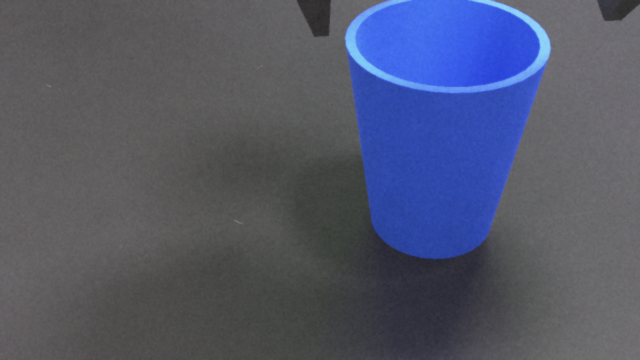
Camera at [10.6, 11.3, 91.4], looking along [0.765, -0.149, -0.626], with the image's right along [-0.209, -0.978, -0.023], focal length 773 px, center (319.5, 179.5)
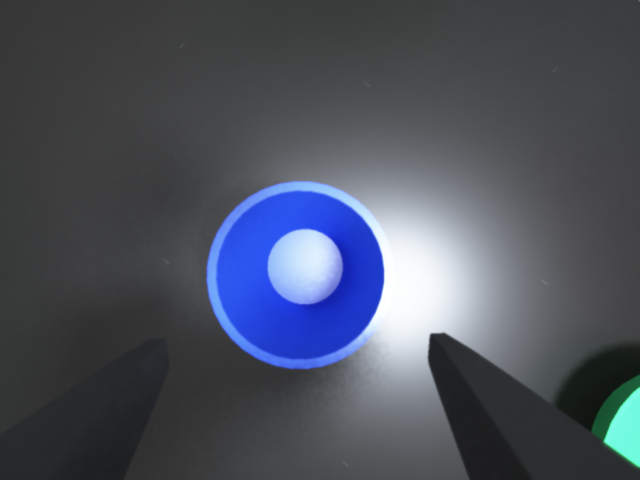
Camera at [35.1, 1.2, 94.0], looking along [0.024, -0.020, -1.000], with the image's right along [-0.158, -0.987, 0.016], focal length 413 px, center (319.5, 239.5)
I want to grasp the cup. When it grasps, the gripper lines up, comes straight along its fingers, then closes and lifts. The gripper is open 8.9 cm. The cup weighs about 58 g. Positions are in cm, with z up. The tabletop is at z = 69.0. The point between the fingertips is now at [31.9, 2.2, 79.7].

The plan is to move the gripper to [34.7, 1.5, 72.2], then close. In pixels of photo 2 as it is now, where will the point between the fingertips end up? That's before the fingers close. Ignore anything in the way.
[308, 259]

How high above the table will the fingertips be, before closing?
3.2 cm

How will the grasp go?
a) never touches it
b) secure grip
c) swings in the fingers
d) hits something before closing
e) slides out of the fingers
b

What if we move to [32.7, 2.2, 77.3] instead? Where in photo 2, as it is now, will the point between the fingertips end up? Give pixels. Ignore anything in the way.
[297, 313]

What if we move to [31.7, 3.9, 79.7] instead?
[250, 363]
